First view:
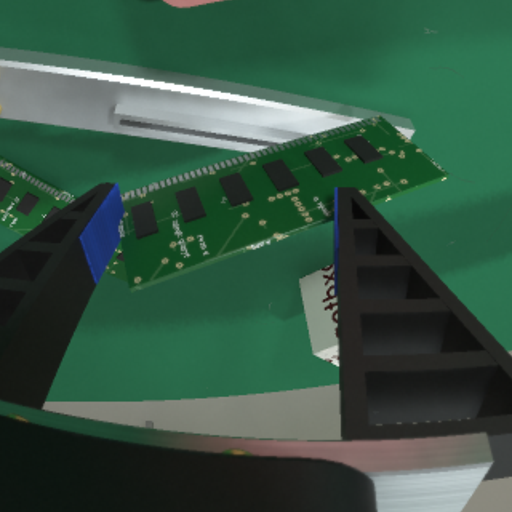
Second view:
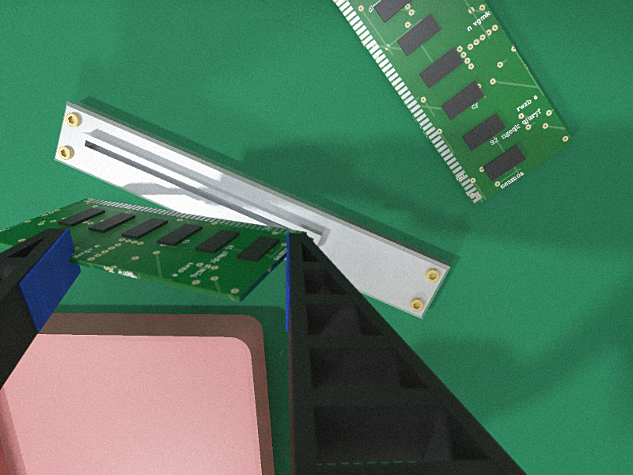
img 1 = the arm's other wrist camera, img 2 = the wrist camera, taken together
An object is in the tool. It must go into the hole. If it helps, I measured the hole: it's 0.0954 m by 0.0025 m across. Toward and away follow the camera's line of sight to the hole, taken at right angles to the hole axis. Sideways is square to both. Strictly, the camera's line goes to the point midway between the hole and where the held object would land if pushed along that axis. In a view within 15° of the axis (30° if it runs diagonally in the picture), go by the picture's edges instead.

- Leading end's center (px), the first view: (254, 153)
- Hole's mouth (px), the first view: (253, 141)
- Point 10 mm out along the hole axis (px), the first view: (255, 161)
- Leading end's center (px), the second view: (186, 214)
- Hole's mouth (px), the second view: (198, 192)
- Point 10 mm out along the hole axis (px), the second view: (188, 196)
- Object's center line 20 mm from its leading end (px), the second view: (146, 236)
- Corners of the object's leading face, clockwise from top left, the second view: (92, 198), (300, 230), (300, 235), (93, 202)
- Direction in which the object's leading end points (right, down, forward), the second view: [0.37, -0.39, 0.84]
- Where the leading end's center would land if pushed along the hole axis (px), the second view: (199, 208)
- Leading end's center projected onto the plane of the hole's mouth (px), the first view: (252, 128)
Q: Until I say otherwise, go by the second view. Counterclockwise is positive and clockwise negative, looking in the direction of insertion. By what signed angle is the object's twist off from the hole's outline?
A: +21°
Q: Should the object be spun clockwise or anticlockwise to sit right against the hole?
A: clockwise
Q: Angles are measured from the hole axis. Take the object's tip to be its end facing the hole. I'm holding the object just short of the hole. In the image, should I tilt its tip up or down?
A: Down
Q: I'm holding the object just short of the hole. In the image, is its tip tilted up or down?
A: Up
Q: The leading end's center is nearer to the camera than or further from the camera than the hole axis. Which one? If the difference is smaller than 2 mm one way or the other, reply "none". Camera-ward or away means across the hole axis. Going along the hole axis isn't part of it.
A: Further
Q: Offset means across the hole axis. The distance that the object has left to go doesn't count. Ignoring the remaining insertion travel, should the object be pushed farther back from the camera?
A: No.
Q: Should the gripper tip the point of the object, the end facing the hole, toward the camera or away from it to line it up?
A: Away from it
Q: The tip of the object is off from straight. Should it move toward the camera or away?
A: away
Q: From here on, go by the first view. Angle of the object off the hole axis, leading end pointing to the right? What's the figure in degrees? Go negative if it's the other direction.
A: -15
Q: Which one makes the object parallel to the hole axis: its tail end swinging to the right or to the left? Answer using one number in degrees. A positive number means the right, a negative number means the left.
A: -15
